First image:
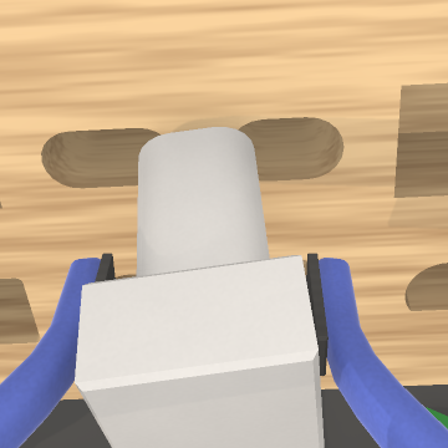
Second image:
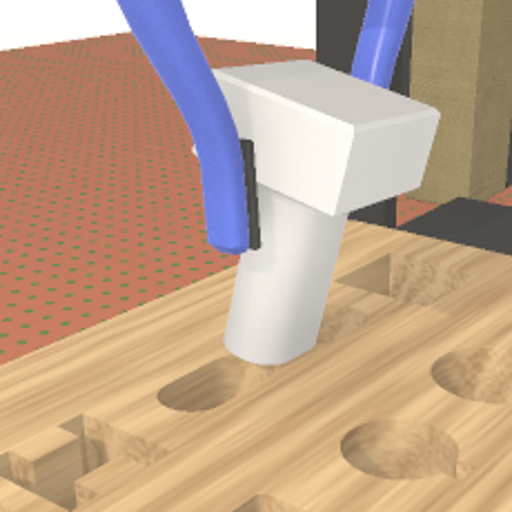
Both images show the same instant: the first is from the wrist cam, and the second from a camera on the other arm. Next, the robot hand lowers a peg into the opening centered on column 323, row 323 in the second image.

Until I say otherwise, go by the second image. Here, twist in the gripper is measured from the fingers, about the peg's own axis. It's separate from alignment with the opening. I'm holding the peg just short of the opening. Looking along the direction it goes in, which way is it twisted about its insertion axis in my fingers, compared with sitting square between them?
Counterclockwise
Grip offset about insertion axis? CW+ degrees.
-6°
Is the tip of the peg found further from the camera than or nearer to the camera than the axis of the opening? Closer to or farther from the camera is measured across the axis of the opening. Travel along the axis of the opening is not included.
nearer
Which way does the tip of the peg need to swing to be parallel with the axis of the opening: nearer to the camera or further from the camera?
nearer
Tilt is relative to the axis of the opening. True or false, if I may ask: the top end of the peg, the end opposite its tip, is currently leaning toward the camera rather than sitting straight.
True
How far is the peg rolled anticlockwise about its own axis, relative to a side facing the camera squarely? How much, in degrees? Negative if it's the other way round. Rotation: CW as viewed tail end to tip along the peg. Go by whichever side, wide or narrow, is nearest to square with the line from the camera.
-30
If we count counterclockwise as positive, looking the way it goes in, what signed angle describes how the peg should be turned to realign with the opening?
-3°
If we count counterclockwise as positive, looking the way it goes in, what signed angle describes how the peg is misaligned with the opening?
3°
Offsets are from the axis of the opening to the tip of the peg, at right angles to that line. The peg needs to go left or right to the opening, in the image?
Right
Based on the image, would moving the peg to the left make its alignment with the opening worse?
Yes
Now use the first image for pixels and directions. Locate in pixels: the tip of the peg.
(196, 156)
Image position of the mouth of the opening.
(285, 150)
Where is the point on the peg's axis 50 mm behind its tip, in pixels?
(209, 370)
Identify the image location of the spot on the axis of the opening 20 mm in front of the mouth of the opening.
(290, 207)
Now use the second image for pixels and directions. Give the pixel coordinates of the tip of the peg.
(270, 340)
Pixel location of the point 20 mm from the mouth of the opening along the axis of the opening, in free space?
(324, 246)
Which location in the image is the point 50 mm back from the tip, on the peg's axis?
(318, 132)
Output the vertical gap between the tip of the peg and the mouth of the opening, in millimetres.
2.3 mm
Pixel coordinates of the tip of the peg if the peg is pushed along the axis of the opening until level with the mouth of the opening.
(270, 349)
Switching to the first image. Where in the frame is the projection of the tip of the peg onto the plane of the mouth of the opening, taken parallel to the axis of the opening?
(197, 150)
